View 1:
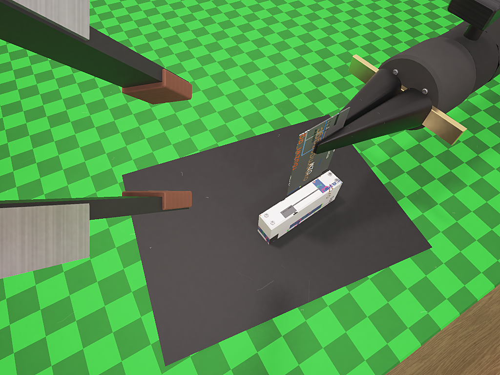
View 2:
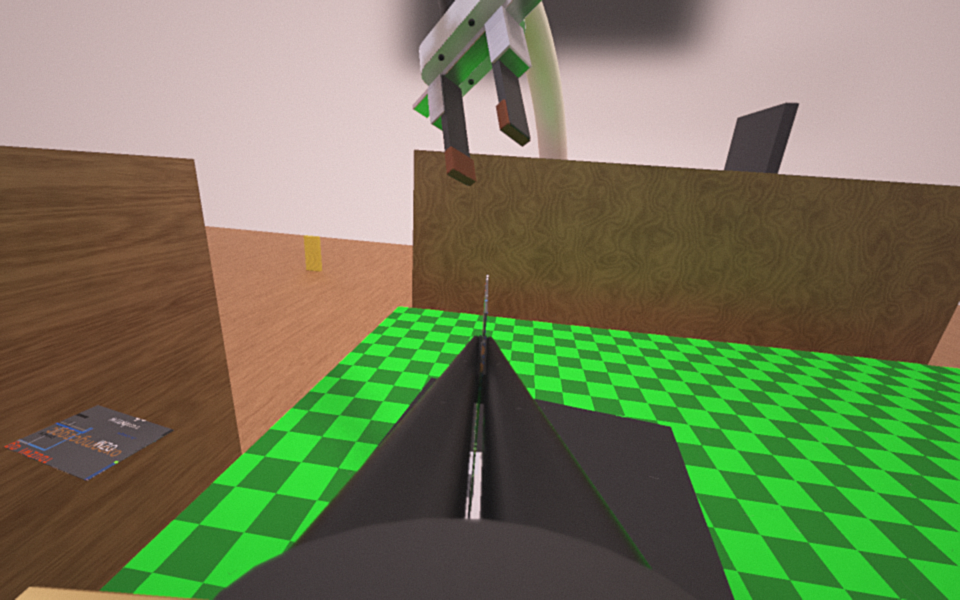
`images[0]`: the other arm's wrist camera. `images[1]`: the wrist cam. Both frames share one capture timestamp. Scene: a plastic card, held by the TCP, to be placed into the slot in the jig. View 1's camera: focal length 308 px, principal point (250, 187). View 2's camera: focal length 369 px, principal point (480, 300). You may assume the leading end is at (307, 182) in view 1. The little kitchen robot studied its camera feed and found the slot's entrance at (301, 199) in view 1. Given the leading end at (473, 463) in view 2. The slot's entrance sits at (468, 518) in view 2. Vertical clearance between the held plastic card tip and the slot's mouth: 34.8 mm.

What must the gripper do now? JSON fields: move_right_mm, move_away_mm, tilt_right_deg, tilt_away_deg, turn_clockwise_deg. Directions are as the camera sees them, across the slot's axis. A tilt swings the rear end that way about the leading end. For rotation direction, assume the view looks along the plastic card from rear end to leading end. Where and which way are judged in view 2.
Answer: {"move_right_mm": 0.0, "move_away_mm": 0.2, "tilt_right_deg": 0, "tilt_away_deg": -1, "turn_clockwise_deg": 0}
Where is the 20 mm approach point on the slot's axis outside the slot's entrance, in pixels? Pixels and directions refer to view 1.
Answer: (304, 190)
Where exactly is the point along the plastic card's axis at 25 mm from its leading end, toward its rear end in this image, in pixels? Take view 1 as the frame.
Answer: (311, 167)
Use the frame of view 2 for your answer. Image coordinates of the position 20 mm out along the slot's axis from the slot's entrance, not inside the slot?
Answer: (471, 487)
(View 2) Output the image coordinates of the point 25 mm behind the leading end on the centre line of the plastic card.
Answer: (476, 418)
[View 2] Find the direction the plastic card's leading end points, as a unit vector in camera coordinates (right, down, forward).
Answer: [-0.07, 0.95, 0.30]
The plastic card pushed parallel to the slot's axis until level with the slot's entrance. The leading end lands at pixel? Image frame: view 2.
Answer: (468, 519)
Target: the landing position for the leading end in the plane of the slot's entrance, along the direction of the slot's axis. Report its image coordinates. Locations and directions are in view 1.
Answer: (301, 199)
